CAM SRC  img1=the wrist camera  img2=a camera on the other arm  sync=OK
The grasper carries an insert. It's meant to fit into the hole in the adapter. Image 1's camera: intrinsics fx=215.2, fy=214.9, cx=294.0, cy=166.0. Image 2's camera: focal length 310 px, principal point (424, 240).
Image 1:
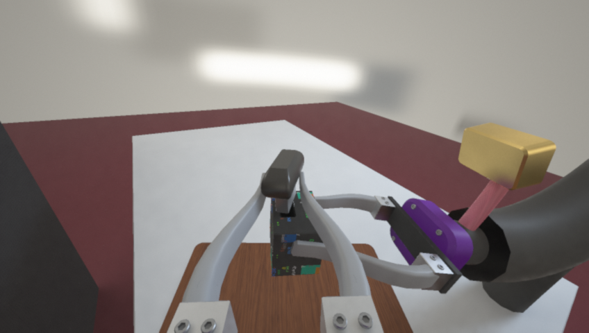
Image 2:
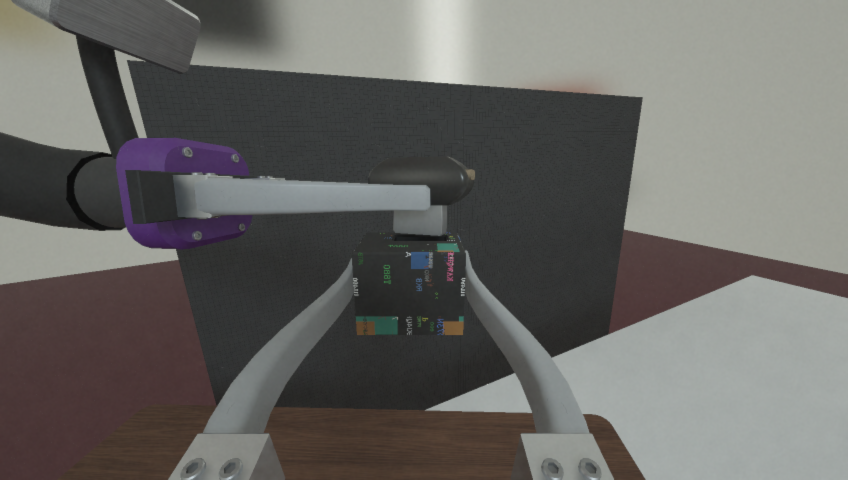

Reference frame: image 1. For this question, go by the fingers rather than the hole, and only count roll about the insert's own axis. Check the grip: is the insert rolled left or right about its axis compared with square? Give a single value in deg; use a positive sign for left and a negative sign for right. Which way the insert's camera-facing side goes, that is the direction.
14
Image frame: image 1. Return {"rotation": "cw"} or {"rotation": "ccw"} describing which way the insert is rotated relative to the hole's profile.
{"rotation": "cw"}
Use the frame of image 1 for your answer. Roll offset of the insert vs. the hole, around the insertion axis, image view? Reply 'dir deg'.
cw 20
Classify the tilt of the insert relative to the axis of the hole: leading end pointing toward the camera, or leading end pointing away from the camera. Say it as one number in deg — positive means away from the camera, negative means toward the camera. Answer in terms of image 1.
0
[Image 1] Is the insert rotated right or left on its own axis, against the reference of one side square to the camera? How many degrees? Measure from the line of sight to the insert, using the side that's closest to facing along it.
16° left
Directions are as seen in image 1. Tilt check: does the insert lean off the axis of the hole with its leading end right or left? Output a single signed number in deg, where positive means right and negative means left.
6
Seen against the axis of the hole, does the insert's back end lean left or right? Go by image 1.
Left
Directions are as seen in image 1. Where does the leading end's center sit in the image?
(286, 202)
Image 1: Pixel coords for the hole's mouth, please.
(286, 204)
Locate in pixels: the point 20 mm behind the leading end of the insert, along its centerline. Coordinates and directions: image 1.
(285, 180)
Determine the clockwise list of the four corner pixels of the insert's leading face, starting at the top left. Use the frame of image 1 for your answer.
(285, 192), (295, 194), (288, 213), (276, 212)
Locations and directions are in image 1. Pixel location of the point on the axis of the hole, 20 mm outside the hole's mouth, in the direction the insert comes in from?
(288, 183)
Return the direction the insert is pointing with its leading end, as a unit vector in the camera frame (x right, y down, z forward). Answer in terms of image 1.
[0.02, 0.89, 0.46]
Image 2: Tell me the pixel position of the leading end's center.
(420, 233)
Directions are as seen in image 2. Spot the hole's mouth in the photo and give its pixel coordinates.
(420, 237)
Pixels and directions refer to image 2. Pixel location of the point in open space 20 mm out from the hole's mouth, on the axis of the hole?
(420, 200)
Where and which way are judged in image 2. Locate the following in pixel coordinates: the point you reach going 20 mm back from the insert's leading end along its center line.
(420, 195)
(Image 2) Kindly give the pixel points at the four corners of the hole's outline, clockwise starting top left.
(395, 235), (445, 235), (447, 240), (393, 240)
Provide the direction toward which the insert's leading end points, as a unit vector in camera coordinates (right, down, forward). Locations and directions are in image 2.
[-0.01, 0.99, 0.17]
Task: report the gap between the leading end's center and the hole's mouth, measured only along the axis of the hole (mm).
2.5
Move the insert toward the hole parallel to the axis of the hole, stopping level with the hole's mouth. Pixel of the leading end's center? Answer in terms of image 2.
(420, 237)
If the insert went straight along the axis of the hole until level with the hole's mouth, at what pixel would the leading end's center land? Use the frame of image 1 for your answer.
(286, 205)
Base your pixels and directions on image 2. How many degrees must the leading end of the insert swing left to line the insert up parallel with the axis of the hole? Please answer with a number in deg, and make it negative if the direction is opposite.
-1
